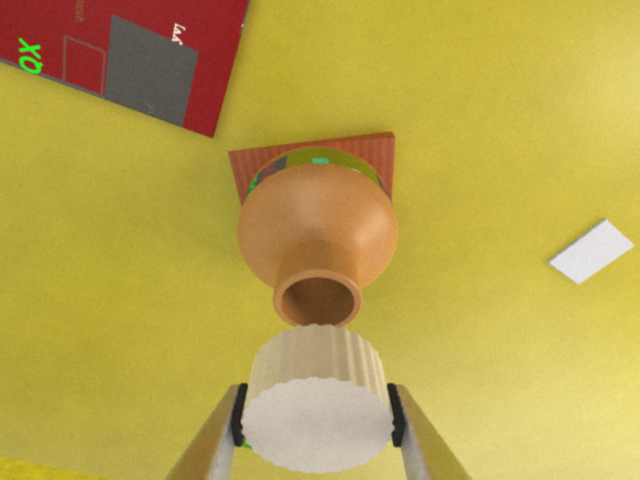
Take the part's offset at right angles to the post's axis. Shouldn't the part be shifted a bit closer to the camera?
No
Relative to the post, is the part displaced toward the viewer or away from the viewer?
Toward the viewer
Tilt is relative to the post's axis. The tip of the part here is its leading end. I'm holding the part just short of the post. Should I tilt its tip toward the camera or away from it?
Toward the camera.
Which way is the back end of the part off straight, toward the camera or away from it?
Toward the camera, by 9°.
